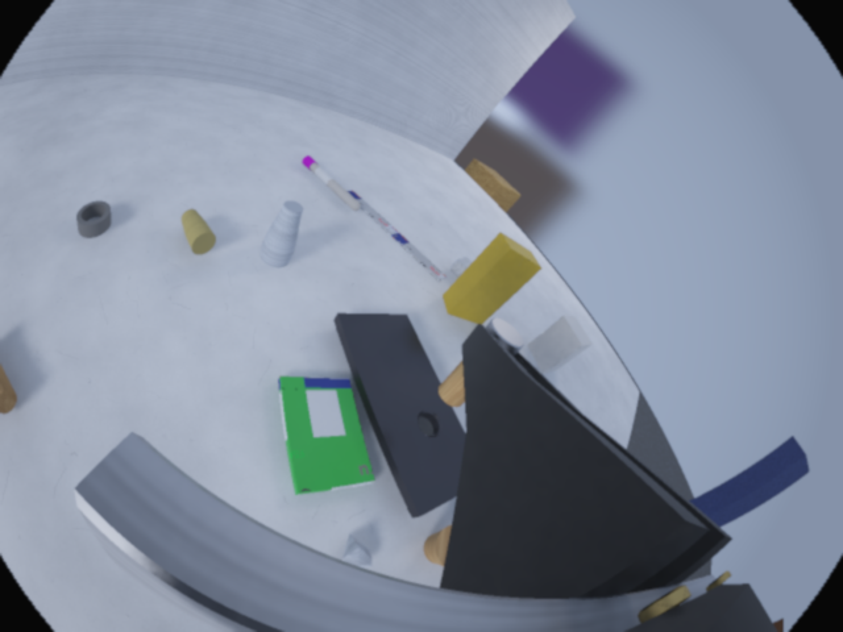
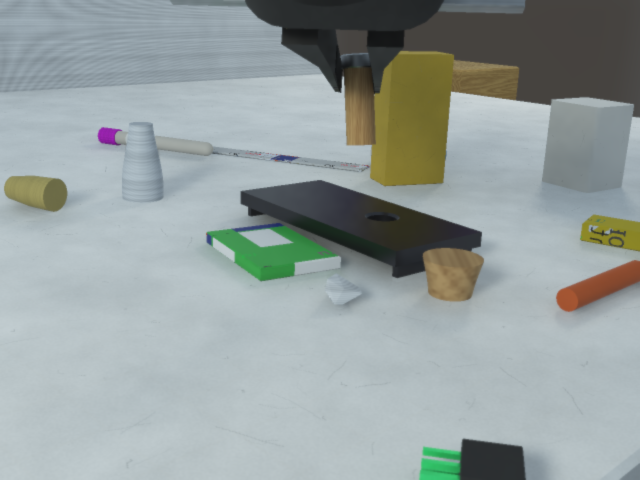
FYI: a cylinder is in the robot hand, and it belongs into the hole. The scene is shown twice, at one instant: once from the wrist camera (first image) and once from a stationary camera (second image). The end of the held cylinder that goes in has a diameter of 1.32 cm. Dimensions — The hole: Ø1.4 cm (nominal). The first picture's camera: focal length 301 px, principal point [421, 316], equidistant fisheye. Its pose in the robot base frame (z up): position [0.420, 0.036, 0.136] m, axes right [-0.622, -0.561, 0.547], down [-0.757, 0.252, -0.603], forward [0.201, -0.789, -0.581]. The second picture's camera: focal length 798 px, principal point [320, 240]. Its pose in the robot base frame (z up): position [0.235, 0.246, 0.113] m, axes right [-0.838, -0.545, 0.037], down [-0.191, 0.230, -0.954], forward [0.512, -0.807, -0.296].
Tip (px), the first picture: [451, 394]
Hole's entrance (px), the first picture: [430, 423]
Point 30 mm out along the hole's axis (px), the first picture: [465, 400]
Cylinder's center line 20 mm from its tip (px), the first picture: [478, 366]
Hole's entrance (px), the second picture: [382, 216]
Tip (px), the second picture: [361, 144]
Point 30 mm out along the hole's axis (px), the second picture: [385, 153]
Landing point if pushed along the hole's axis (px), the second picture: [357, 218]
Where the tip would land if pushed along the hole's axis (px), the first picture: [410, 423]

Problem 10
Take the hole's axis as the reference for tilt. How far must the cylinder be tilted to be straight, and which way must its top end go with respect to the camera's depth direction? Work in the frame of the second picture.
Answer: 8 degrees, top end toward the camera

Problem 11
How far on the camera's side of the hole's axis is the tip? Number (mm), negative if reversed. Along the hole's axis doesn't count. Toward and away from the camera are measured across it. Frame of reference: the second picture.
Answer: 6

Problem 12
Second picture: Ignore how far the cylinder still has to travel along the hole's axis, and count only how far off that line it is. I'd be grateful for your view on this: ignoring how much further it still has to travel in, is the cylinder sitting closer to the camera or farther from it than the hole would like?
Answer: closer

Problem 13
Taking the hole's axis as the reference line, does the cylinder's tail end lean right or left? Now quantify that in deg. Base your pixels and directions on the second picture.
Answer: 5° left

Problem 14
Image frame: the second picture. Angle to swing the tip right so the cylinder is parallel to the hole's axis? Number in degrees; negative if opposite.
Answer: -5

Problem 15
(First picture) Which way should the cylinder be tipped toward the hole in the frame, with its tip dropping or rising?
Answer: rising

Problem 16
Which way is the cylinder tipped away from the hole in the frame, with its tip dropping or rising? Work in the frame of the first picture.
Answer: dropping
